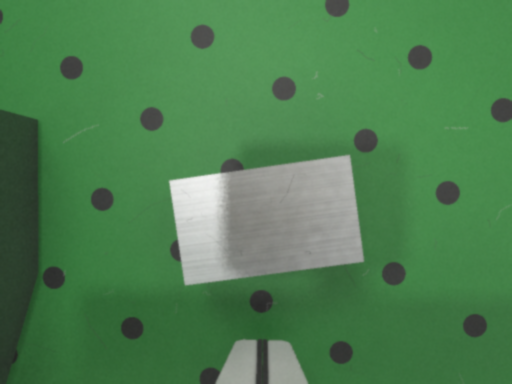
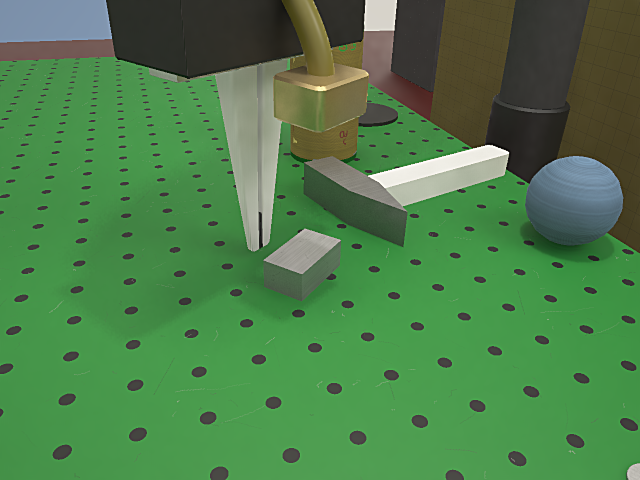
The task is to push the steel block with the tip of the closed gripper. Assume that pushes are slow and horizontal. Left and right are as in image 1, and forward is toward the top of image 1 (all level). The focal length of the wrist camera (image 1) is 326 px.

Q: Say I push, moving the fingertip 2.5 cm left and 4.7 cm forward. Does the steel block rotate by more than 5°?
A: Yes.
